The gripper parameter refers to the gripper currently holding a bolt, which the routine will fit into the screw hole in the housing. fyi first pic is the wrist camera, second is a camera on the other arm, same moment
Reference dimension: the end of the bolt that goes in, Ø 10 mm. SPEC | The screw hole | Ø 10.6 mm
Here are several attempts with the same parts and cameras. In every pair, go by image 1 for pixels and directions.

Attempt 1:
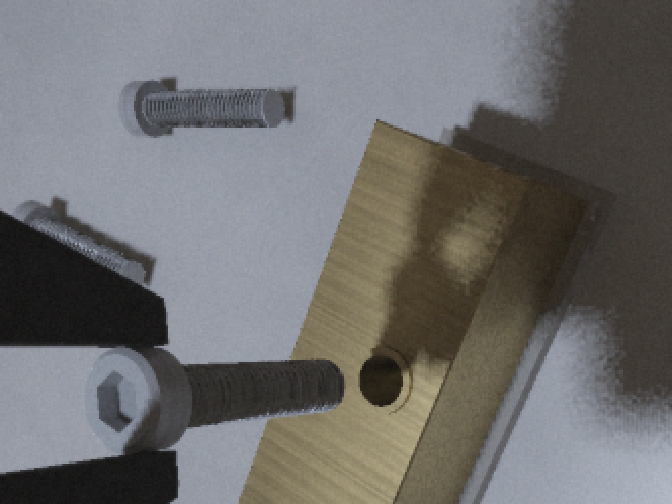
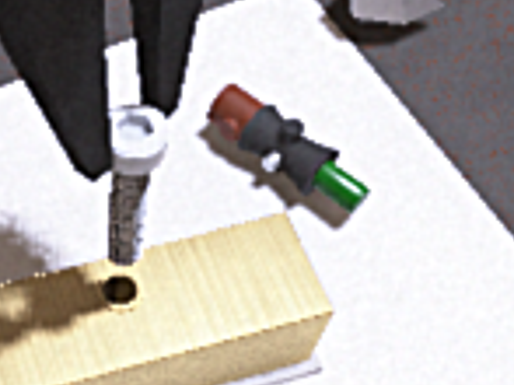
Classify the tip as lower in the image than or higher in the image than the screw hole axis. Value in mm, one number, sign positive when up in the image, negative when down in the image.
0
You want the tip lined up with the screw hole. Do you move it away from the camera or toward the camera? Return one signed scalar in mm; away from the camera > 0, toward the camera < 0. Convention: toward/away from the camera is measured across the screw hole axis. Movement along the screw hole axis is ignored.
0
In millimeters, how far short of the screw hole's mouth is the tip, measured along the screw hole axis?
20 mm

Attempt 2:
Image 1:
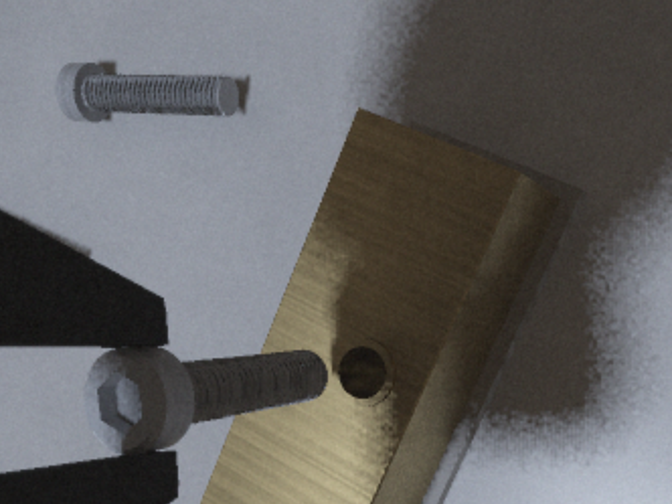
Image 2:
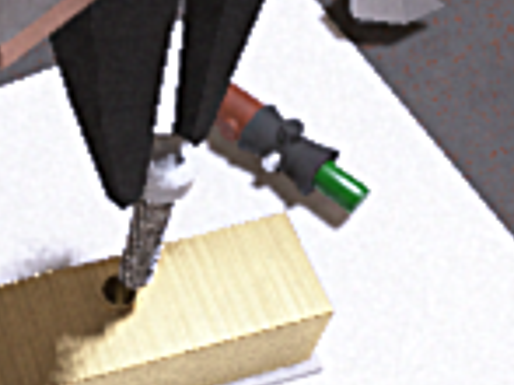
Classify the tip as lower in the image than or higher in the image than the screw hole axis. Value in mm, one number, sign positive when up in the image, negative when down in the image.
0
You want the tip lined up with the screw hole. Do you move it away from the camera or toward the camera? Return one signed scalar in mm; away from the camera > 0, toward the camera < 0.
-5
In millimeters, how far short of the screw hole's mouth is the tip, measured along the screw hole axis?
14 mm

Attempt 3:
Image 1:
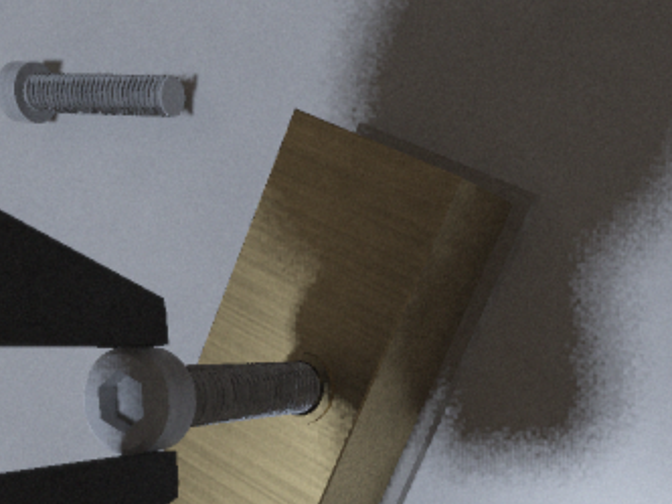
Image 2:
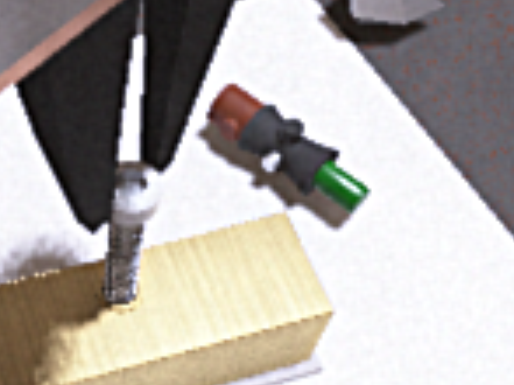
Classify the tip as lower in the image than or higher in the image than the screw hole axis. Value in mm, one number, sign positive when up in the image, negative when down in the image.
0
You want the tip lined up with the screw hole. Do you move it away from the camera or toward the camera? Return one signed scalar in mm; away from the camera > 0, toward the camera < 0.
0
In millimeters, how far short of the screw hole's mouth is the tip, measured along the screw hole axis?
0 mm
